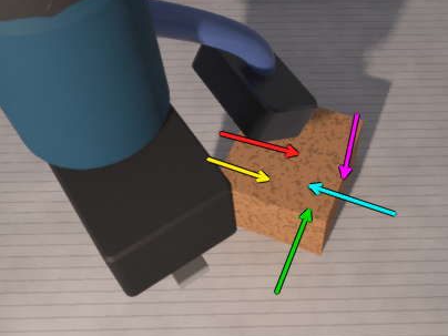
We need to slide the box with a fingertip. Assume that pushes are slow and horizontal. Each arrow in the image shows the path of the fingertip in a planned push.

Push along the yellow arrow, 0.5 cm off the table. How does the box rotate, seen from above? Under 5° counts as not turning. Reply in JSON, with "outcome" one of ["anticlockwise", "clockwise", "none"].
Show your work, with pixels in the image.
The push goes from (208, 159) to (267, 179).
In the image, it goes mostly right.
The center of mass is at (290, 171). Projected to the push's height, it's at (290, 186).
The push's line passes through the center of mass.
Pushing right, through the center of mass, slides it with almost no turn.
Answer: {"outcome": "none"}
